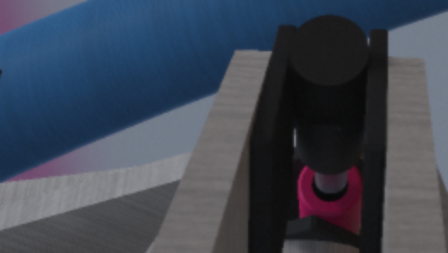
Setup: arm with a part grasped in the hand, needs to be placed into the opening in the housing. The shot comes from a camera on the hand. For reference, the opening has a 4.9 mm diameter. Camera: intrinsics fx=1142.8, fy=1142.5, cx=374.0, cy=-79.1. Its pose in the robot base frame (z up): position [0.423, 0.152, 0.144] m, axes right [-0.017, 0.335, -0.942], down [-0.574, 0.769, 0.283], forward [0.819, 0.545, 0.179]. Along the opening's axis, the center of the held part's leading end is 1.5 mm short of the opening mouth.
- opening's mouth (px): (330, 184)
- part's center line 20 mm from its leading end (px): (330, 112)
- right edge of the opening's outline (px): (348, 183)
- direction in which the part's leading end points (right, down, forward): [-0.03, 0.57, 0.82]
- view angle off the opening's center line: 22°
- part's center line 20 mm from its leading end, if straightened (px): (329, 110)
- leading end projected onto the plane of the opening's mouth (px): (331, 182)
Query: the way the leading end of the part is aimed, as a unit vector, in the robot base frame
[0.35, 0.88, 0.33]
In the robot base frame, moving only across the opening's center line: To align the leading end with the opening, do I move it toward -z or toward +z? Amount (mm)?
0 mm
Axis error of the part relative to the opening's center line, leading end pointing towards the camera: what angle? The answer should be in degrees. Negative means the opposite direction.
-1
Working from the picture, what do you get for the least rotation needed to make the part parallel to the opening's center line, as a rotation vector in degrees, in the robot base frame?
[0, 0, 1]
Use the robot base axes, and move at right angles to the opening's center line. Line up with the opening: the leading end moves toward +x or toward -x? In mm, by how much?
0 mm
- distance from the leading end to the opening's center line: 0 mm
